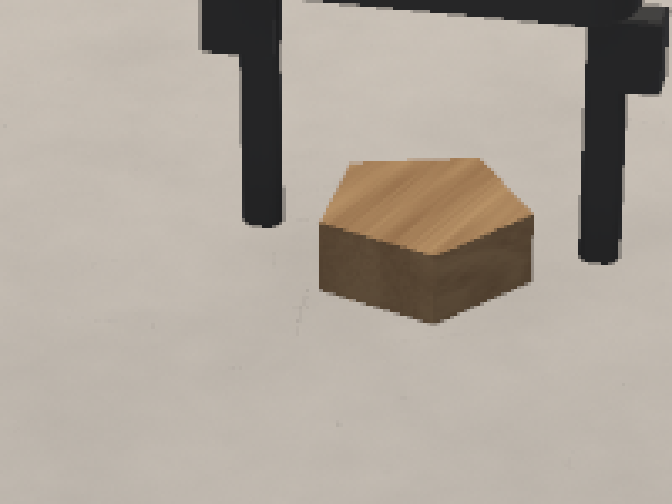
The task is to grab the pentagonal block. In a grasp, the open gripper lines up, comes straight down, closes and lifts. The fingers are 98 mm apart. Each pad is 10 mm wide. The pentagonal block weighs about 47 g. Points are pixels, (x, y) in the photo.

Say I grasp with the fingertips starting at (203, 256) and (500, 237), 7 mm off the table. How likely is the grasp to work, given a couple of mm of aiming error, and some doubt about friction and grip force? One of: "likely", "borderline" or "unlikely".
unlikely
